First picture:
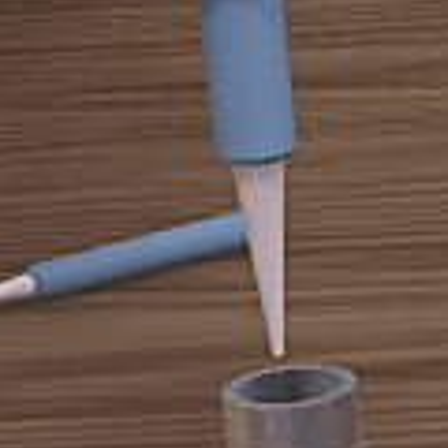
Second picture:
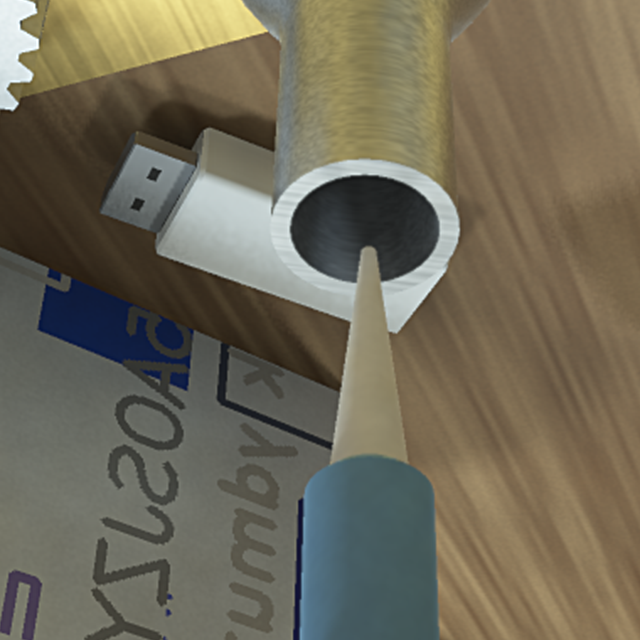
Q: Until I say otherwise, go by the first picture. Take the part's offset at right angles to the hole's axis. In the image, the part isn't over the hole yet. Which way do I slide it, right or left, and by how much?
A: Right, 1 mm

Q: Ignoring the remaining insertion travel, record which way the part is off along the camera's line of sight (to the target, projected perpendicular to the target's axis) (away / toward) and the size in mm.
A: Away, 1 mm
